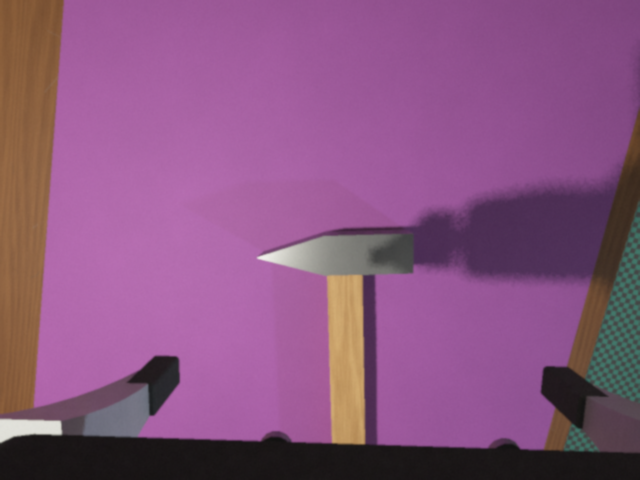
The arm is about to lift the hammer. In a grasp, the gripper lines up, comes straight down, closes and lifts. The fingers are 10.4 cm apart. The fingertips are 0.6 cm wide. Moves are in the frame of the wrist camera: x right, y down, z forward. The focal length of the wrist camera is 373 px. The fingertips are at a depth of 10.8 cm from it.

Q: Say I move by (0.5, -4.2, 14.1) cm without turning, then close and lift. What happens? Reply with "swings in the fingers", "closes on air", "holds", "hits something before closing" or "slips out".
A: slips out

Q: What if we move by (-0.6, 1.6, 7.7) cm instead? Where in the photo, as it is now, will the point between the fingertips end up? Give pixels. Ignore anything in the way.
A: (331, 350)

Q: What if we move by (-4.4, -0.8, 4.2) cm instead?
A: (239, 316)

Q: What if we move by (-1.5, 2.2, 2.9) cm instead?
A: (309, 406)

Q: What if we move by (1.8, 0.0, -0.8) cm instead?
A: (428, 385)
